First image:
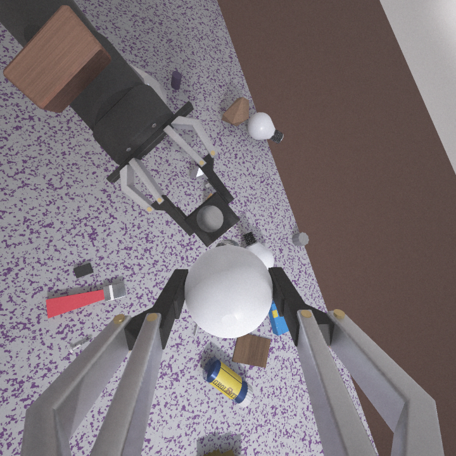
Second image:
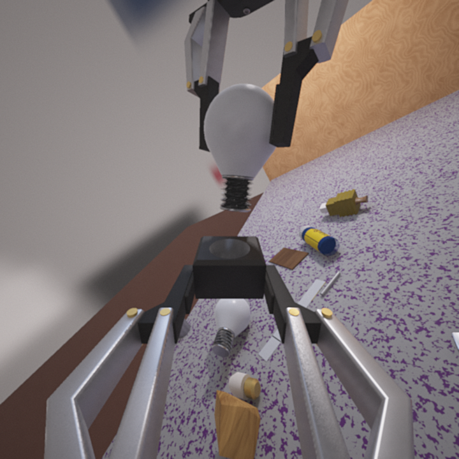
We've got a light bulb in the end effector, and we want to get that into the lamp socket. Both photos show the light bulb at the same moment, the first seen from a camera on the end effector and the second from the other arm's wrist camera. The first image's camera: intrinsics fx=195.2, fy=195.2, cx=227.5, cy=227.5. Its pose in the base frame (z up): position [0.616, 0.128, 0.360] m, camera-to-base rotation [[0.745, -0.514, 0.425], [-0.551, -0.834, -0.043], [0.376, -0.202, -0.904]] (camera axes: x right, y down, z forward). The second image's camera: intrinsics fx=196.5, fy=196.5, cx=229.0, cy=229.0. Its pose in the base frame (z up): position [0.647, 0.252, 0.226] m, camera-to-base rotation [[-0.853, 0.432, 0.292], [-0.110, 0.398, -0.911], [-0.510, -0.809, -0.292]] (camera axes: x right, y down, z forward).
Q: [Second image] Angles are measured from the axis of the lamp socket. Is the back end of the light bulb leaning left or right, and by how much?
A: Right, 5°
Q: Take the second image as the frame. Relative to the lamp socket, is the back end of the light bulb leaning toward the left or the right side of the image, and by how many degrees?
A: Toward the right side, 5 degrees
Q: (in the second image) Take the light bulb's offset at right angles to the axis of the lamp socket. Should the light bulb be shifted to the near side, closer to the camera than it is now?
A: Yes
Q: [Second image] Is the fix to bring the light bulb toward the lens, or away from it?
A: Toward the lens, 35.1 mm.
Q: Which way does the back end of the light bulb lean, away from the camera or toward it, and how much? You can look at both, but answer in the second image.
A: Away from the camera, 12 degrees.
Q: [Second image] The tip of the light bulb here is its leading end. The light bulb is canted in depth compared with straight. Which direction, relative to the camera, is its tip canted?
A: Toward the camera
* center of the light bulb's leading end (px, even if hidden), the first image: x=227, y=251
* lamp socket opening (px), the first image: x=209, y=218
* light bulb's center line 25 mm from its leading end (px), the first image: x=228, y=263
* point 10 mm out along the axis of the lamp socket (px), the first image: x=208, y=219
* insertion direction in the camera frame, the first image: [0.06, -0.09, 0.99]
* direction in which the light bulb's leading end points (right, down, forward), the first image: [-0.01, -0.30, 0.95]
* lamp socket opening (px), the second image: x=229, y=247
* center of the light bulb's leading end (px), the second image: x=235, y=209
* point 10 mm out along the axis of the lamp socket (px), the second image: x=229, y=234
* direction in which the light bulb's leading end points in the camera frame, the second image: [-0.08, 0.98, 0.20]
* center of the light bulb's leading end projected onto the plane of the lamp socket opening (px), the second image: x=234, y=227
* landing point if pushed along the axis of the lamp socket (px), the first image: x=228, y=248
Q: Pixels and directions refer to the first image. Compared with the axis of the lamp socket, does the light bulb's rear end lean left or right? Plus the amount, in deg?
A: 4 degrees right
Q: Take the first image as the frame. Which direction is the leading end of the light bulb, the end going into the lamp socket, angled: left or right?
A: left
